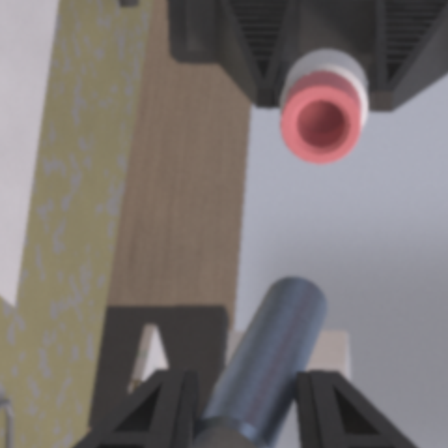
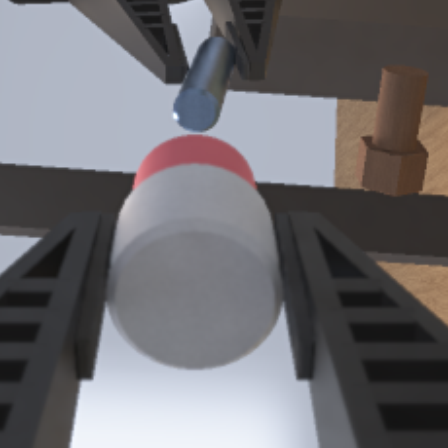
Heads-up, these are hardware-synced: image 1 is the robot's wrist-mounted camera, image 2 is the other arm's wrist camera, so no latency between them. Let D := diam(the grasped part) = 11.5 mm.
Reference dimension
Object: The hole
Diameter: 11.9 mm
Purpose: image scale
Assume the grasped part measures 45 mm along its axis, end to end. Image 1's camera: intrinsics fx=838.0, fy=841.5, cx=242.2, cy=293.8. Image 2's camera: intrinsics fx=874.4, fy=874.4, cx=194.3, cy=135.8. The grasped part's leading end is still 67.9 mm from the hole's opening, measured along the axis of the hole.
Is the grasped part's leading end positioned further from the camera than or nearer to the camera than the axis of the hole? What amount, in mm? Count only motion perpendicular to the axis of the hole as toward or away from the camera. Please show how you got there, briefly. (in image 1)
Image 1: tip at [297, 303], hole at [320, 125]
Image 2: tip at [195, 112], hole at [194, 189]
Let g be the gap along the axis, d the offset away from image 1's camera, and s the offset to the right in image 1
s ≈ 1.1 mm
In image 1 it looks 31.0 mm out along the axis: 0.29 g + 0.96 d - 0.01 s = 31.0
In image 2 it looks 18.5 mm out along the axis: 0.43 g - 0.9 d - 0.11 s = 18.5
Solving: g = 68.0 mm, d = 11.8 mm
Final answer: 11.8 mm further
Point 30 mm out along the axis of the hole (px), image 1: [313, 167]
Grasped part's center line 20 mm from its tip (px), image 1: [270, 360]
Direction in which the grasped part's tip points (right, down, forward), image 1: [0.26, -0.44, 0.86]
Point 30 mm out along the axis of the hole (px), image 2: [194, 123]
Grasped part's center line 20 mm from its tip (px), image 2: [206, 84]
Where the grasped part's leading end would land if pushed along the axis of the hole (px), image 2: [196, 254]
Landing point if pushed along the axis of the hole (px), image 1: [317, 172]

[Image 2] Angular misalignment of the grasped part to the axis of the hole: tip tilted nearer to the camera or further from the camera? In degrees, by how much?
1° further
